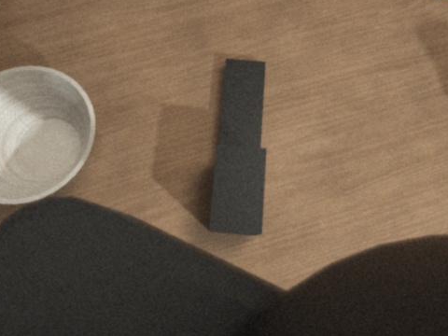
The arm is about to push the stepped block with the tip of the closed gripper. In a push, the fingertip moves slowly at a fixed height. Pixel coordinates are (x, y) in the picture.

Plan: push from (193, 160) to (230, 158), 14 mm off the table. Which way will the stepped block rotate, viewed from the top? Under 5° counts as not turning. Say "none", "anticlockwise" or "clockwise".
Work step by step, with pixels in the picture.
In the picture, it goes mostly right.
The center of mass is at (238, 169).
The push's line passes above the center of mass.
Pushing right, above the center of mass, turns it clockwise.
Answer: clockwise
